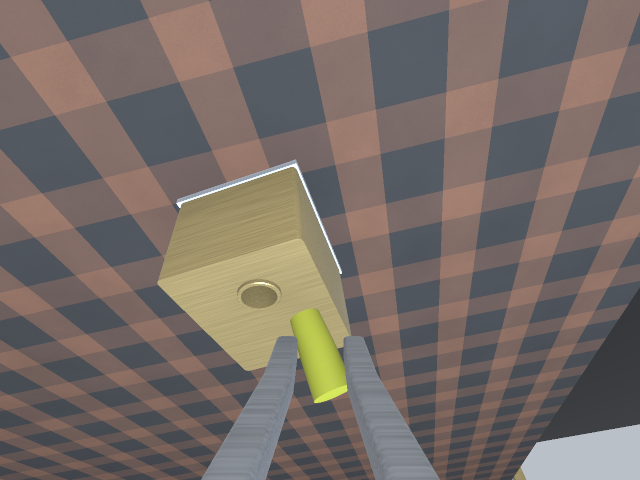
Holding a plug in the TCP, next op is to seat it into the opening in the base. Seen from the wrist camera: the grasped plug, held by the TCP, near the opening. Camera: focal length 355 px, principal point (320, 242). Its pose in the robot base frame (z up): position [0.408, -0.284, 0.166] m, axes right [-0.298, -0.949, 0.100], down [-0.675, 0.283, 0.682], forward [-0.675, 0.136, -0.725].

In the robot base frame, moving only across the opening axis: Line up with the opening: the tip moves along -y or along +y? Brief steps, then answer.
Move right ≈ -20.5 mm, along [-0.35, -0.94, 0.00]
Move to the far side ≈ -4.4 mm, along [-0.94, 0.35, 0.00]
y: -20.5 × -0.94 + -4.4 × 0.35 = 17.7 mm
Answer: +y
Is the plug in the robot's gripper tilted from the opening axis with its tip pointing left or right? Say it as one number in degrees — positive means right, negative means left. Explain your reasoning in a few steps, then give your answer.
Tip at (304, 316)
30 mm back along its center line: (329, 380)
If it were straight, that would be at (309, 379)
The difference has a component of 20.5 px right
At about 2.46 px/mm, that's 20.5 / 2.46 = 8.3 mm
Its rear end leans asin(8.3 / 30) = 16° that way, so its tip points left
Answer: -16
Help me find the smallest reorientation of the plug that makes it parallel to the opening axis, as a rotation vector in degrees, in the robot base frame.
[-11, 16, 0]
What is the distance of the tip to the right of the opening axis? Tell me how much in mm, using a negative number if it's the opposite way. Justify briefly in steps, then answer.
Tip at (304, 316), opening at (259, 297)
Gap along the axis ≈ 8.7 mm
Pushed straight in, it lands at (303, 301)
Its miss has a component of 44.1 px right
Scale that way ≈ 2.15 px/mm
Offset = 44.1 / 2.15 = 20.5 mm
Answer: 20.5
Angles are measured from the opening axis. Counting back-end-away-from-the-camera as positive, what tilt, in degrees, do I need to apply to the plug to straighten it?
-11 degrees
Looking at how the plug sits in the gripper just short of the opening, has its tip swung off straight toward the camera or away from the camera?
Its tip has swung 11° toward the camera.
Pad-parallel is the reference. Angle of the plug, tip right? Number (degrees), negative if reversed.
-21
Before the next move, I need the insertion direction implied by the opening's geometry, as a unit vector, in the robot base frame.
[0.00, 0.00, -1.00]
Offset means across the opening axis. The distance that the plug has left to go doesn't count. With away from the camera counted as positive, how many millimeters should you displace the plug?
-4.4 mm
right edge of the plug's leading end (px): (318, 311)
